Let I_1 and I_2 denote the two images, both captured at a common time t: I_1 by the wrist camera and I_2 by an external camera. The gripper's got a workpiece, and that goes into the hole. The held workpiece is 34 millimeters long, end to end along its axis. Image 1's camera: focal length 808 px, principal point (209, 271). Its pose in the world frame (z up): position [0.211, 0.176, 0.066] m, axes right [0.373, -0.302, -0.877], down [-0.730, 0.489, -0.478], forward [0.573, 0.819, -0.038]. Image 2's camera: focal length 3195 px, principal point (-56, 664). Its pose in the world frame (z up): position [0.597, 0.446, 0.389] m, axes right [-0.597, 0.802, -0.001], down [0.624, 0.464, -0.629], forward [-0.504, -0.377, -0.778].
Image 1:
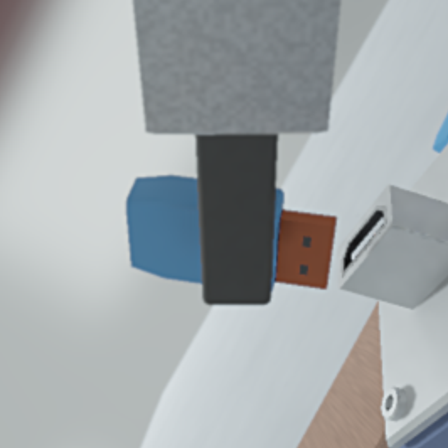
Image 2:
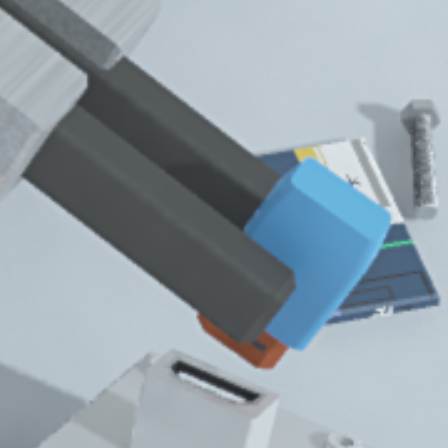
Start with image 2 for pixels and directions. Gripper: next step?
Swing the workpiece's back end 17 degrees left and 15 degrees to the far side, pivoting on its leading end. Twist it 8 degrees clockwise, as seen from its back end. Move the workpiece 2 mm left and 4 mm to the near side. Then slide it straight in.

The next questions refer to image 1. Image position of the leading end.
(332, 250)

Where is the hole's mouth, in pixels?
(362, 238)

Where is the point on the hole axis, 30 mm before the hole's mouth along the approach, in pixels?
(195, 187)

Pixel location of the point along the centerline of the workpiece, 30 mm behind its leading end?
(156, 226)

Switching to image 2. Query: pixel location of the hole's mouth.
(212, 383)

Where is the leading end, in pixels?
(234, 342)

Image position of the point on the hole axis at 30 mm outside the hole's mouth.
(253, 209)

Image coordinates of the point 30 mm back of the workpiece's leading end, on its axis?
(329, 216)

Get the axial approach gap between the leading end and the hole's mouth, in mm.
5 mm

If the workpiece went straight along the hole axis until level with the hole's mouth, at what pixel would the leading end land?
(227, 373)

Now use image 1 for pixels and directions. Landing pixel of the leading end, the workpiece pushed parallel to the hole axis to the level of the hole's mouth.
(362, 259)
